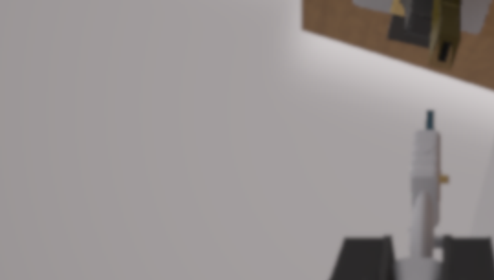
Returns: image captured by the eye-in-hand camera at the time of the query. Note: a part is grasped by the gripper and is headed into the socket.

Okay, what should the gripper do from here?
Roll the part 16° clockwise, as seen from its rear end. Shift the part 2.1 mm to the right and 8.9 mm nearer to the camera. Then slide it straight in.
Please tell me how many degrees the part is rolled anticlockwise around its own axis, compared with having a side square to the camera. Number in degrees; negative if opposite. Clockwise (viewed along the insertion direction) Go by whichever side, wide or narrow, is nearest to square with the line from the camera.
5
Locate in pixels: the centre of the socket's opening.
[444, 52]
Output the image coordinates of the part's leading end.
[430, 119]
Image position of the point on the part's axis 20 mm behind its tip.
[425, 187]
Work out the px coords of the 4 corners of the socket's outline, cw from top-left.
[443, 40], [452, 42], [445, 63], [437, 61]
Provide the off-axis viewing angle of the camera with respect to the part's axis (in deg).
39
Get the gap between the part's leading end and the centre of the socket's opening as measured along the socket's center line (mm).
11.9
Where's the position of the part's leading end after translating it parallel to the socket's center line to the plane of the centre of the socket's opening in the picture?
[433, 86]
